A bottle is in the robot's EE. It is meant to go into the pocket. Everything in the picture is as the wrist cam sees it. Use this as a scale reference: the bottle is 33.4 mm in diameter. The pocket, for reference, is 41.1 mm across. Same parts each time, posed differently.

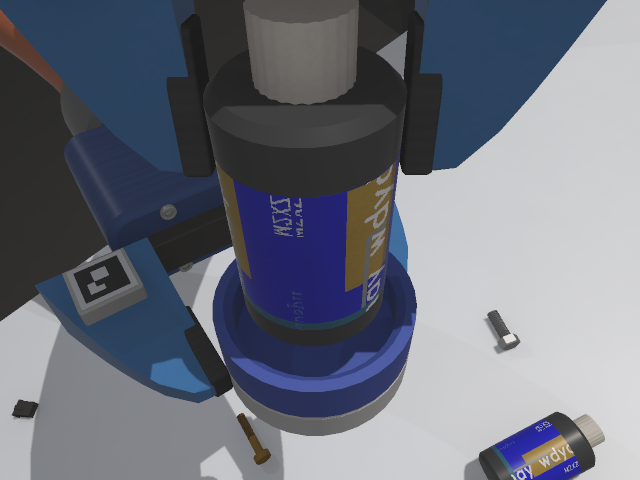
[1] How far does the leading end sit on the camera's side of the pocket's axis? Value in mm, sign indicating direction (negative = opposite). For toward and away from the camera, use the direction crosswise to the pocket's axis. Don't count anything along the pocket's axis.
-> 0.0
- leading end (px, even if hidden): [314, 291]
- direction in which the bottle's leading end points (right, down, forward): [0.02, 0.70, 0.72]

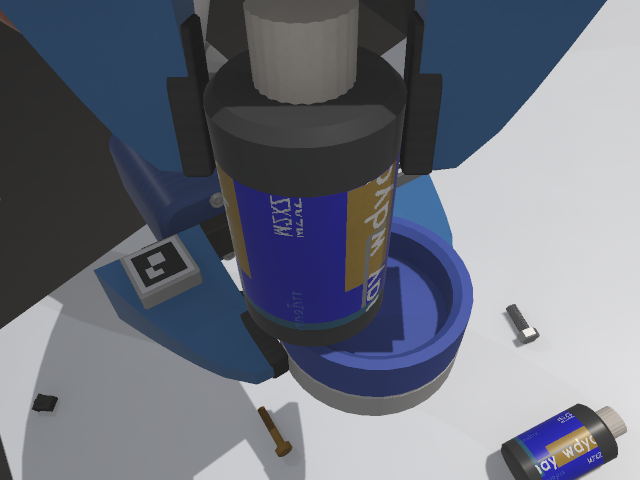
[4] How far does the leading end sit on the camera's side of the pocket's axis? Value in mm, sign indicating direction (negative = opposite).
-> 5.5
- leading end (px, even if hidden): [314, 291]
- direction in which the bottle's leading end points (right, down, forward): [0.02, 0.70, 0.72]

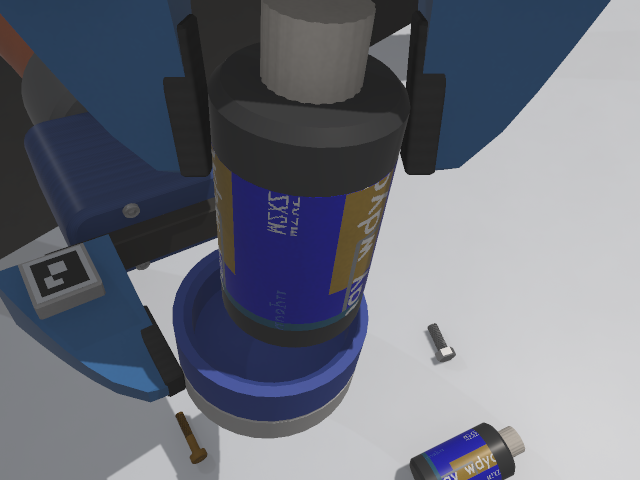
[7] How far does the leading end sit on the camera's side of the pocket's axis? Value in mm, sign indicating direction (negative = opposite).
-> 2.3
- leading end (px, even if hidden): [292, 292]
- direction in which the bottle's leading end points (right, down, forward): [-0.10, 0.70, 0.71]

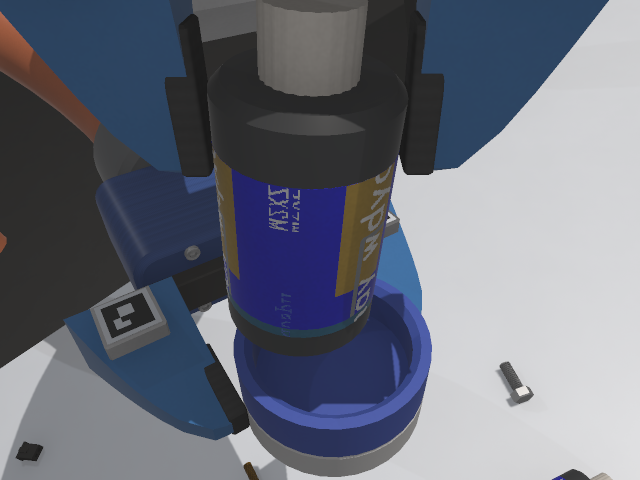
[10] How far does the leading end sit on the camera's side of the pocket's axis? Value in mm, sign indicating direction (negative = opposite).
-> -0.2
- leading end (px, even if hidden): [300, 303]
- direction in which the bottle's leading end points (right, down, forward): [-0.05, 0.76, 0.65]

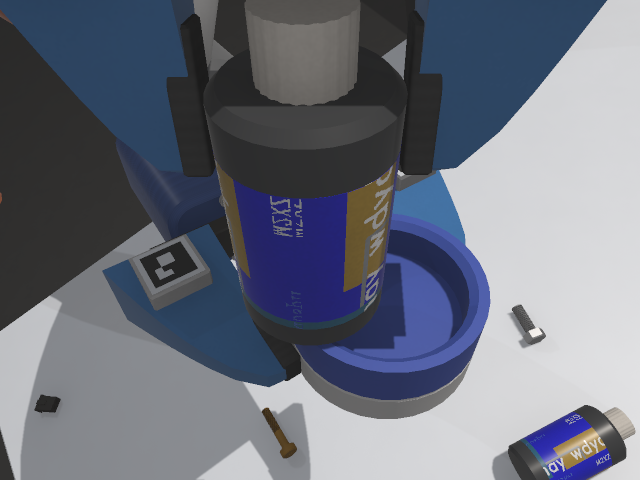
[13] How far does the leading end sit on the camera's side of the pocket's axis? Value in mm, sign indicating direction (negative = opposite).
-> 4.1
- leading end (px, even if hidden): [312, 290]
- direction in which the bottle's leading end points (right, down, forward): [0.01, 0.69, 0.73]

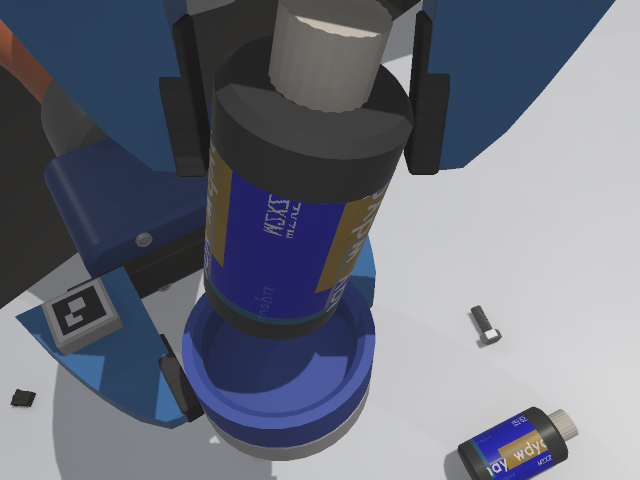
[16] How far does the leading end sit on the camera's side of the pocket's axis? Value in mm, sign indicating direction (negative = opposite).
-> -5.2
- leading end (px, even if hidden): [273, 283]
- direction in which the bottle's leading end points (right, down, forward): [-0.21, 0.65, 0.74]

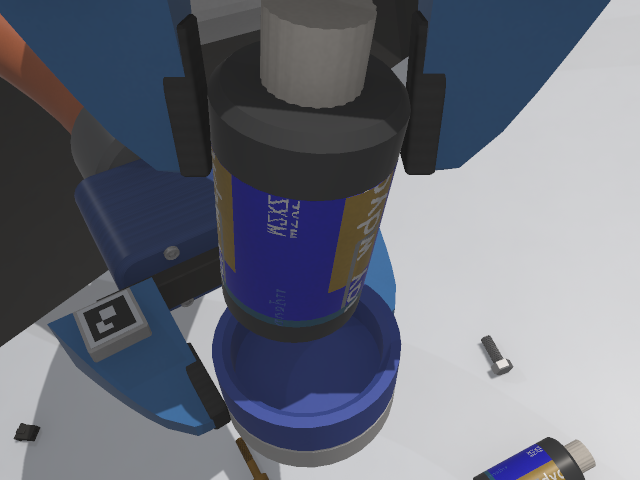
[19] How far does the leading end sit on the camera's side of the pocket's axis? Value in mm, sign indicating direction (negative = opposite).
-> -2.5
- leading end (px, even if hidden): [291, 287]
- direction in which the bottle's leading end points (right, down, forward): [-0.10, 0.67, 0.74]

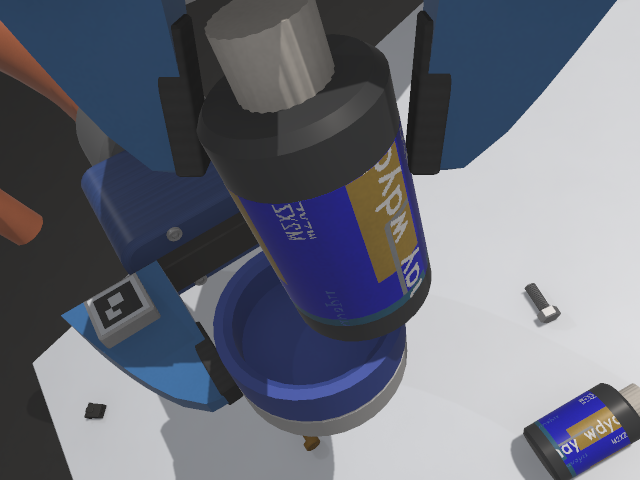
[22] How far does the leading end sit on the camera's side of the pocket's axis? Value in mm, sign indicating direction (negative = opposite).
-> 3.6
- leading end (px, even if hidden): [362, 284]
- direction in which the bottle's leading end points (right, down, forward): [0.29, 0.65, 0.70]
